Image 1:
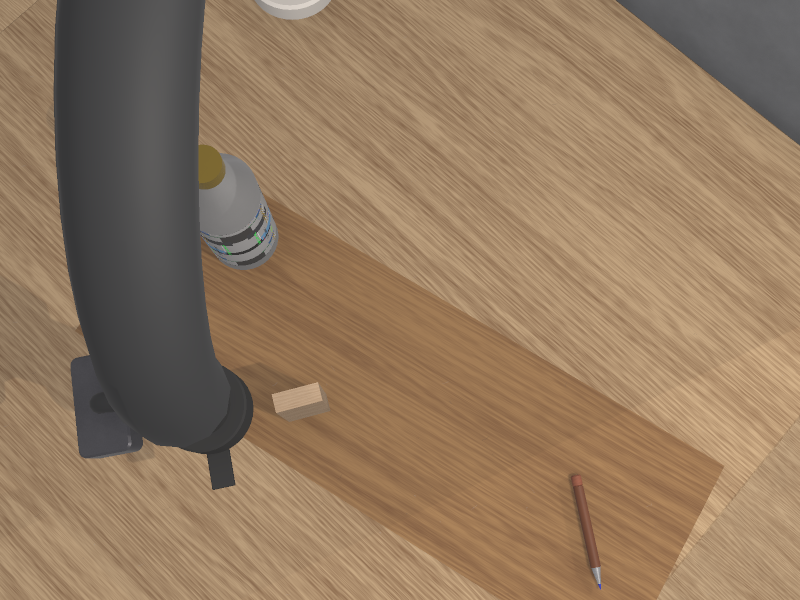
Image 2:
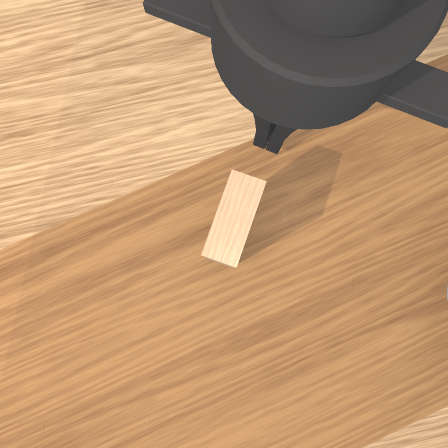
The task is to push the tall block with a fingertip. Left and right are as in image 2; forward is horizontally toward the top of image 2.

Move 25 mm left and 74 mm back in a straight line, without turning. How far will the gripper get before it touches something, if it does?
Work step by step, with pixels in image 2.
Path of the gripper's tip: (269, 139) to (229, 260)
Height above the table: 15 mm to 15 mm
After 31 mm, a finger hits the tall block at (266, 182).
Answer: About 31 mm
